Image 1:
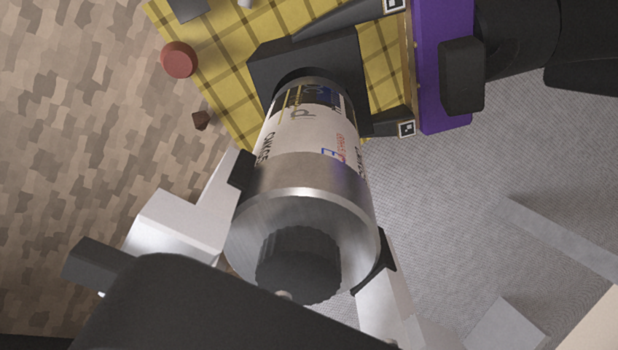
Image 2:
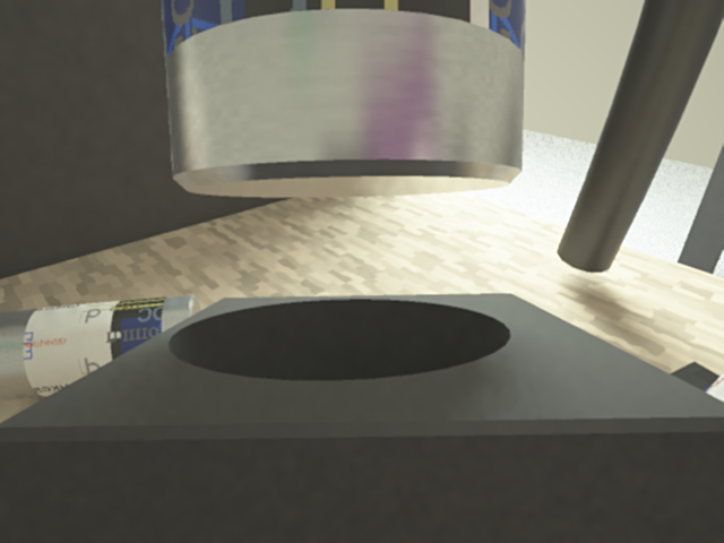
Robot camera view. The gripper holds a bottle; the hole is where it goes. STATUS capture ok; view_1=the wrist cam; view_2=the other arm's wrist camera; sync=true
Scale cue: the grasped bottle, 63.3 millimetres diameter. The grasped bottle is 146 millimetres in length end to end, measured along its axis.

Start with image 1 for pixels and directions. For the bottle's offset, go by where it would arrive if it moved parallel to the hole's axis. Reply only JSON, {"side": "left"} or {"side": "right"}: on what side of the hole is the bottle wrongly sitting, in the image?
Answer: {"side": "right"}
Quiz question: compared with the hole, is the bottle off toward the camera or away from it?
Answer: Toward it
